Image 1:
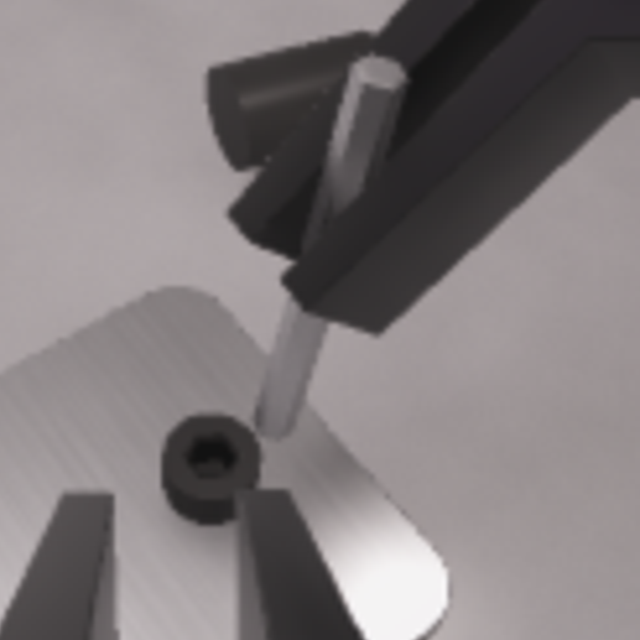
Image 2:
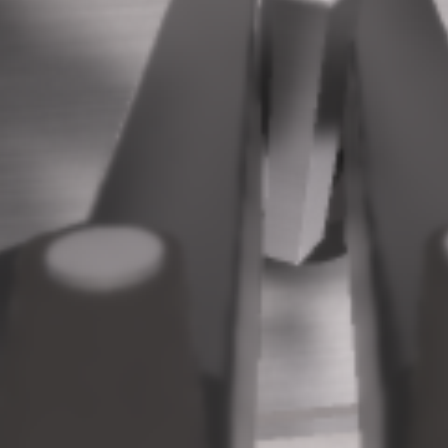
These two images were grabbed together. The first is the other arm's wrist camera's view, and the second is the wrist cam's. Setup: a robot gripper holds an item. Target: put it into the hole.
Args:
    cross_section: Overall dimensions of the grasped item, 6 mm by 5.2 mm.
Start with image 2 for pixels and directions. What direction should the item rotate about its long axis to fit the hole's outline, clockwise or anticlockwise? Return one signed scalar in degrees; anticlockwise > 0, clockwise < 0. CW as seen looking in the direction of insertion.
+20
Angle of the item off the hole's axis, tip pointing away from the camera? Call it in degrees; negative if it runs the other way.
+9
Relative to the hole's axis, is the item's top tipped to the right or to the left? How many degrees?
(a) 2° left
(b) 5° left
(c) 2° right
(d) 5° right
c
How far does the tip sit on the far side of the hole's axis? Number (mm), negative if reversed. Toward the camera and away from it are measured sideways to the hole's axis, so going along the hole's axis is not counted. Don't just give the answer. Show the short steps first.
Image 2: tip at (288, 231), hole at (307, 153)
Image 1: tip at (272, 426), hole at (211, 455)
Let g be the gap along the axis, d the offset away from image 2's camera, and s the offset to the right in image 2
s ≈ -2.0 mm
In image 2 it looks -6.4 mm out along the axis: 0.43 g + 0.9 d + 0.01 s = -6.4
In image 1 it looks 4.6 mm out along the axis: 0.49 g - 0.52 d + 0.7 s = 4.6
Solving: g = 3.1 mm, d = -8.6 mm
Answer: -8.6
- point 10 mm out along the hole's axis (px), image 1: (214, 418)
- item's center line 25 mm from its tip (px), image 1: (310, 304)
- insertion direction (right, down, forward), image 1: [-0.03, 0.55, 0.83]
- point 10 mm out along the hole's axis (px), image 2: (306, 102)
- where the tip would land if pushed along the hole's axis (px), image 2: (288, 245)
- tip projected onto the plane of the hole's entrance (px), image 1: (270, 437)
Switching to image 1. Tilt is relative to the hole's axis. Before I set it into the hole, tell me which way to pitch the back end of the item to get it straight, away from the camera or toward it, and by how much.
Toward the camera by 8°
